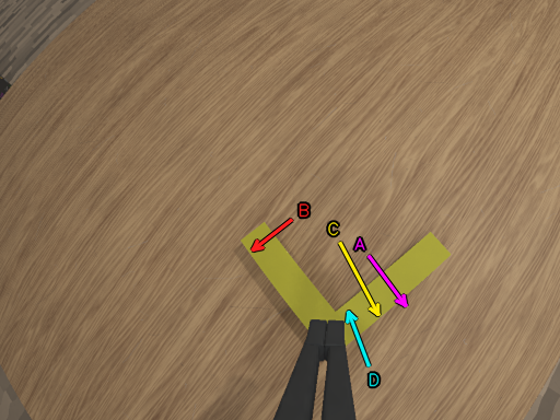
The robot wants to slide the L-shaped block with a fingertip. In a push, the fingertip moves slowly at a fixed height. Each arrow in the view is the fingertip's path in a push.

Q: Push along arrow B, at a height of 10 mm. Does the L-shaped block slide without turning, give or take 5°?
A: No.
